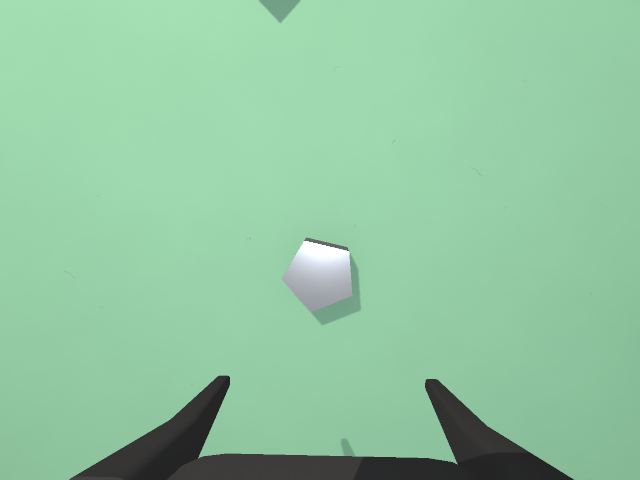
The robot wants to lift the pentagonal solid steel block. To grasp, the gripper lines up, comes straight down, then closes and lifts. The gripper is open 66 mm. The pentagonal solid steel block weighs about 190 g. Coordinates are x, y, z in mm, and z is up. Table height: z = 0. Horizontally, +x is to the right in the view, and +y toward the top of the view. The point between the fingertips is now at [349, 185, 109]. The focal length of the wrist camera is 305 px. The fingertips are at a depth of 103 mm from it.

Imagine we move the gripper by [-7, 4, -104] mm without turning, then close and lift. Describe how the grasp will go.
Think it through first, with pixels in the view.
Open fingertips: [267, 284] and [365, 285]
Their height above the table: 5 mm
Way in: clear.
The fingers overlap it by 12 mm from their tips.
Width at the pads: 40 mm
Once gripped, the pads press on it about 20° from head-on.
Weight: about 190 g
Center of mass: [319, 272], 9 mm horizontally from the middle of where it's gripped
The pads can hold that.
Answer: It's held firmly, and lifts cleanly.
